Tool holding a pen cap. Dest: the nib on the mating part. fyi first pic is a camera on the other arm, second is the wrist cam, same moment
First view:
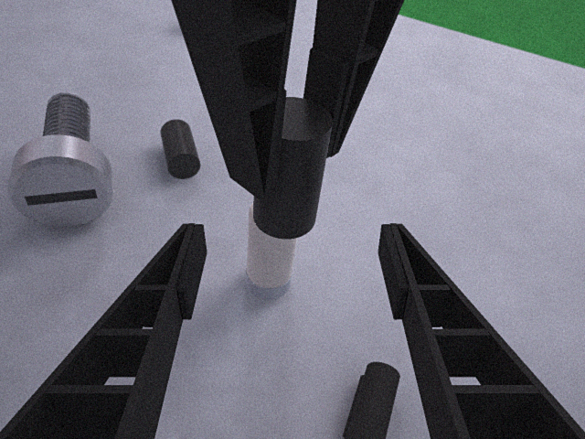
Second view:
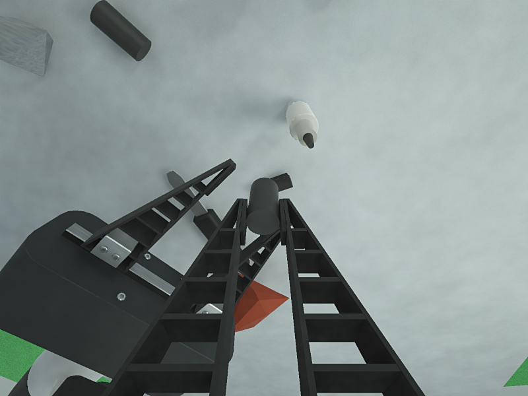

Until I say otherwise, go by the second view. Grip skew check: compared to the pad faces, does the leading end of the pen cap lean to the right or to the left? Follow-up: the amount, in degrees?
2° right
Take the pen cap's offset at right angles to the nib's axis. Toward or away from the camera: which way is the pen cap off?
Away from the camera
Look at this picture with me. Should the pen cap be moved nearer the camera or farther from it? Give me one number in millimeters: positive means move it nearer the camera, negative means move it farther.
+19.8 mm
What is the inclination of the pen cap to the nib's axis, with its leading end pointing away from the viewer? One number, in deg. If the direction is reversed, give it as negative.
0
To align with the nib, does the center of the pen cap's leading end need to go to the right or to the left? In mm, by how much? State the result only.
28.4 mm right
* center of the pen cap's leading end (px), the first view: (284, 216)
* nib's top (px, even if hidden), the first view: (281, 146)
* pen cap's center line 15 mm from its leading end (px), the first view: (289, 170)
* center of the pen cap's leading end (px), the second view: (264, 189)
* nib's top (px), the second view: (311, 145)
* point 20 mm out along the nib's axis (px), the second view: (317, 162)
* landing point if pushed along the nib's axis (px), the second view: (264, 185)
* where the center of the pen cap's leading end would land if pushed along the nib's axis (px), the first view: (283, 228)
